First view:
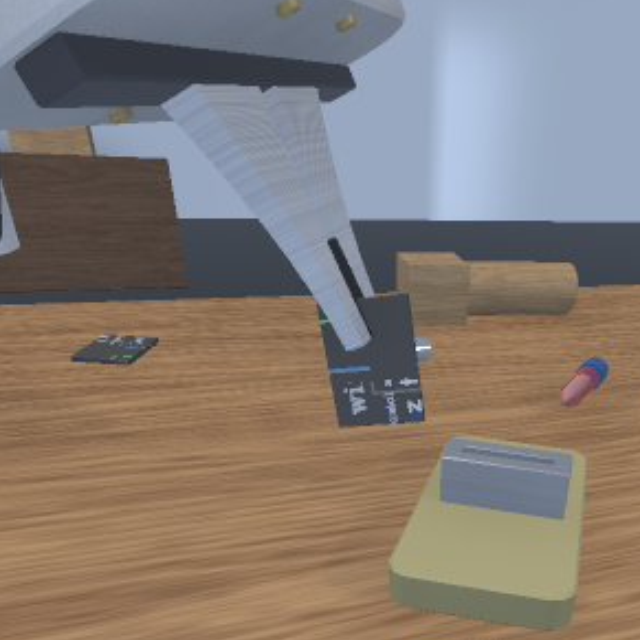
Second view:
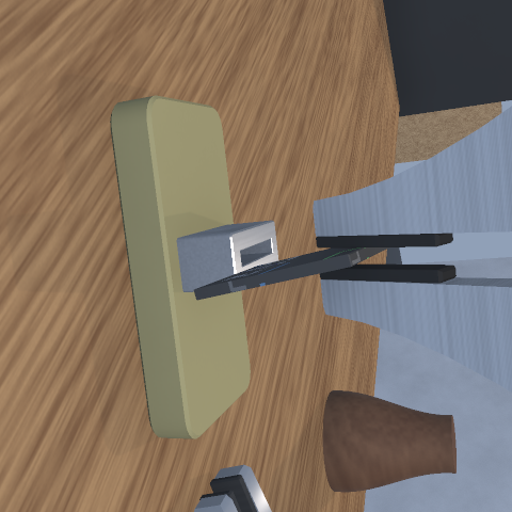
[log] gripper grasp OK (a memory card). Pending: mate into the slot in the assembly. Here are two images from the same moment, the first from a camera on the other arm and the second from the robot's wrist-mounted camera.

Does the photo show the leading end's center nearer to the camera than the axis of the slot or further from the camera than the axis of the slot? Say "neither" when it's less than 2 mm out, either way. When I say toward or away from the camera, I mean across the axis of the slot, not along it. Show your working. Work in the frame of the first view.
The first view: leading end at (381, 424), slot at (508, 455)
The second view: leading end at (228, 282), slot at (257, 251)
Let g be the gap along the axis, d the offset away from the first view's camera, and s the offset to the right in the first view
s ≈ -34.9 mm
In the first view it looks 4.7 mm out along the axis: 0.9 g + 0.43 d + 0.04 s = 4.7
In the second view it looks 5.6 mm across the axis (down is positive): -0.96 d - 0.29 s = 5.6
Solving: g = 4.5 mm, d = 4.7 mm
=> Further

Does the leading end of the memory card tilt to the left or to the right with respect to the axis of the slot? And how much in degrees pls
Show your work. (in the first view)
Leading end at (381, 424)
30 mm back along its center line: (363, 306)
If it were straight, that would be at (381, 310)
The difference has a component of 20.5 px to the left
At about 4.02 px/mm, that's 20.5 / 4.02 = 5.1 mm
Its rear end leans asin(5.1 / 30) = 10° that way, so its leading end points to the right
=> 10 deg right

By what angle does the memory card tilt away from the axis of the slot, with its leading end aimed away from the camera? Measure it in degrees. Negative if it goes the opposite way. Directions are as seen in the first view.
-12
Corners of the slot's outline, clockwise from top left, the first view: (464, 446), (555, 459), (554, 464), (461, 451)
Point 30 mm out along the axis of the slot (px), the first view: (520, 344)
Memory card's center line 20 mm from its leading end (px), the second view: (315, 261)
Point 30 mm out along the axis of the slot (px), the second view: (379, 242)
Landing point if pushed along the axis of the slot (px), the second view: (206, 283)
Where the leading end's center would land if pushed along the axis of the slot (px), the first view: (382, 440)

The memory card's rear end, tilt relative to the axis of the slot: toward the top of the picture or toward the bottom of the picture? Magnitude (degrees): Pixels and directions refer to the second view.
8 deg up
